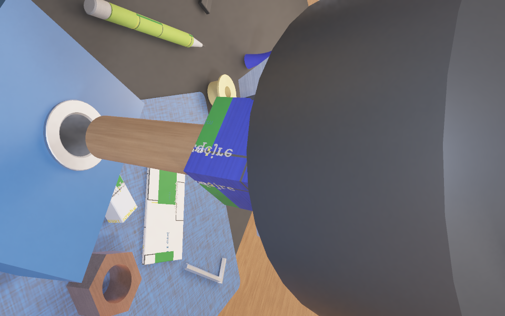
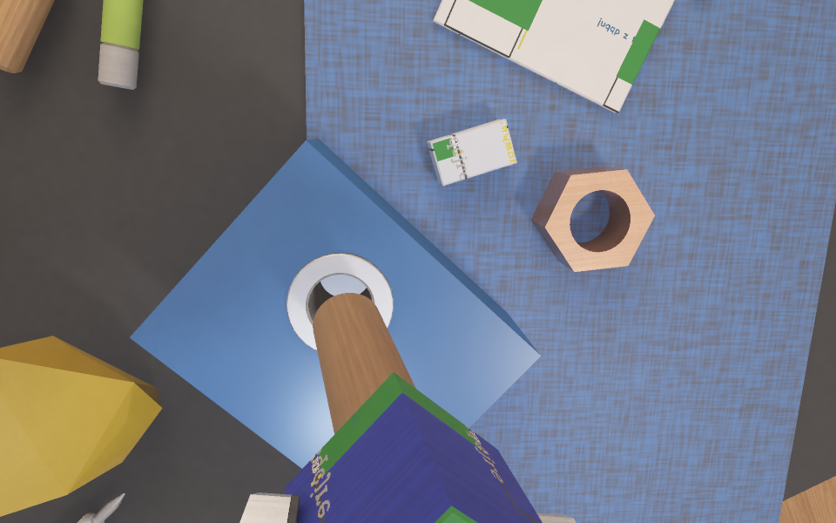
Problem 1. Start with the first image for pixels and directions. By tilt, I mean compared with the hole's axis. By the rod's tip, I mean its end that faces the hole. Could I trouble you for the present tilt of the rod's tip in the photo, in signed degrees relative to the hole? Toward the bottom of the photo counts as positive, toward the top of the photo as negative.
-10°
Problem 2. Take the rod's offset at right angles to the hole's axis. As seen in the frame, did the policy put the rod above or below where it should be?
Below
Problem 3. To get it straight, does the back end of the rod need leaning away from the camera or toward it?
Away from the camera
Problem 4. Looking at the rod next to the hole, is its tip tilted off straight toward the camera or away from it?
Its tip is tilted off away from the camera.
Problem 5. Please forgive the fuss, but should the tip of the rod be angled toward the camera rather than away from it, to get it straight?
Yes
